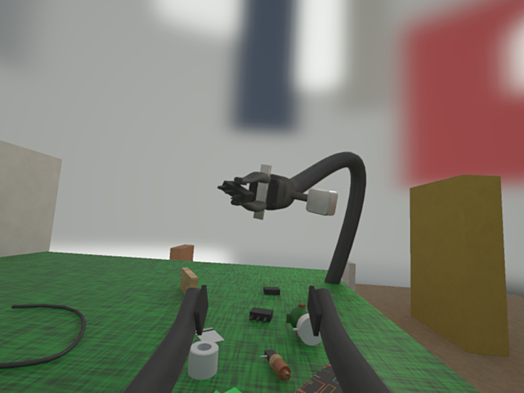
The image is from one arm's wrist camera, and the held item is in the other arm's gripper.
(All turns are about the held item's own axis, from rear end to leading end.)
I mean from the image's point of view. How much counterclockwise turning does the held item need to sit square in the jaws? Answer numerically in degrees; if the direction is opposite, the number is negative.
+20

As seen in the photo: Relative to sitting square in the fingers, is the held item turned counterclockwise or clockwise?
clockwise

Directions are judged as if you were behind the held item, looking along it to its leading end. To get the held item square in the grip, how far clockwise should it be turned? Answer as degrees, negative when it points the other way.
+20

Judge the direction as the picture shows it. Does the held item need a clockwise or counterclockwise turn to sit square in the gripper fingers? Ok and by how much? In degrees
20° counterclockwise
